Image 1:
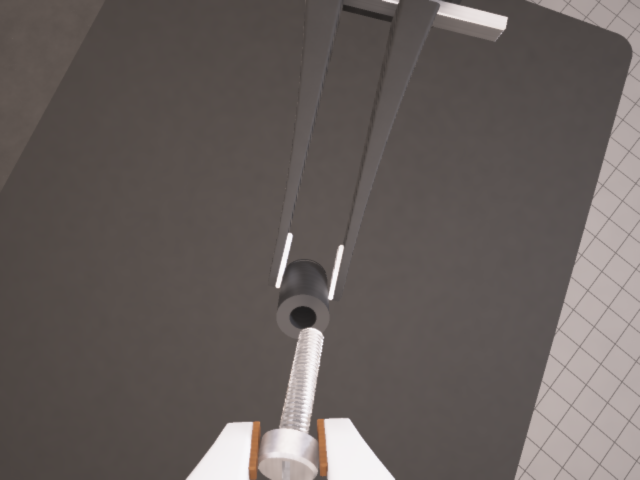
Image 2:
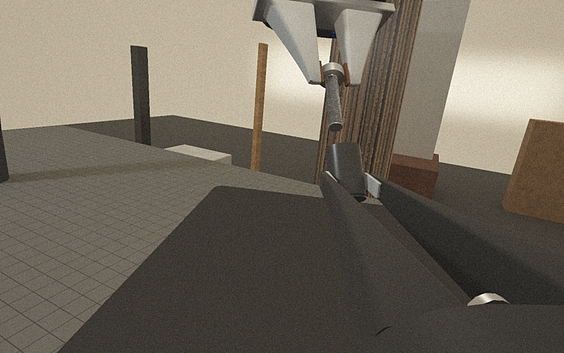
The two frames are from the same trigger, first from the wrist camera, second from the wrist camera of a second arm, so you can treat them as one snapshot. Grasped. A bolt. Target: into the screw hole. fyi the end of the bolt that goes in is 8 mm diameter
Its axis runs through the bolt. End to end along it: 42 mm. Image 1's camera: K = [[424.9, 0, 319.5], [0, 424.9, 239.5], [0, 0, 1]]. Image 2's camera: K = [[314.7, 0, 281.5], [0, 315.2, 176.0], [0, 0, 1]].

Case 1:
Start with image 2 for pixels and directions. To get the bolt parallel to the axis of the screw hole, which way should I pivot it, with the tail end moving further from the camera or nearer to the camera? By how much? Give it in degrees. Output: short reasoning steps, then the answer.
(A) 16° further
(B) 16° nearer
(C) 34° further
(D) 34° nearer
Tip at (335, 127)
30 mm back along its center line: (332, 86)
If it were straight, that would be at (330, 77)
The difference has a component of 7.6 px further from the camera
At about 0.91 px/mm, that's 7.6 / 0.91 = 8.4 mm
Its tail end leans asin(8.4 / 30) = 16° that way, so its tip points nearer to the camera
Final answer: B

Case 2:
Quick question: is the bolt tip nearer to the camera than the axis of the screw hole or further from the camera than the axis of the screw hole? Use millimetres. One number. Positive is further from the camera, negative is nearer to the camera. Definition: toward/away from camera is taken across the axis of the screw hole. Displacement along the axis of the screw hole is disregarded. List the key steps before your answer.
Image 2: tip at (335, 127), screw hole at (342, 148)
Image 1: tip at (311, 335), screw hole at (302, 317)
Let g be the gap along the axis, d the offset away from image 2's camera, and s the offset to the right in image 2
s ≈ -2.3 mm
In image 2 it looks 11.3 mm out along the axis: 0.95 g - 0.32 d = 11.3
In image 1 it looks 5.6 mm out along the axis: 0.55 g + 0.75 d - 0.36 s = 5.6
Solving: g = 11.3 mm, d = -1.9 mm
Final answer: -1.9

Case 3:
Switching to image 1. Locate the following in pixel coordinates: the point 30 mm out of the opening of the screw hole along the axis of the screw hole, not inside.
(300, 377)

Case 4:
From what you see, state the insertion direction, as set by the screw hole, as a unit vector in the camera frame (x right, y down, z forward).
[-0.01, -0.39, 0.92]

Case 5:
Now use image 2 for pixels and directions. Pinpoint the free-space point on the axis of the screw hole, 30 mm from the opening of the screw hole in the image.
(336, 96)

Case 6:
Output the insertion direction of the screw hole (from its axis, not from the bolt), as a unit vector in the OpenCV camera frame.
[0.06, 0.97, -0.25]

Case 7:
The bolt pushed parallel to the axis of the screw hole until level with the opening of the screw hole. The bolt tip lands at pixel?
(337, 147)

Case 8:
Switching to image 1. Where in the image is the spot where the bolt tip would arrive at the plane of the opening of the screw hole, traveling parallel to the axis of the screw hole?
(311, 316)
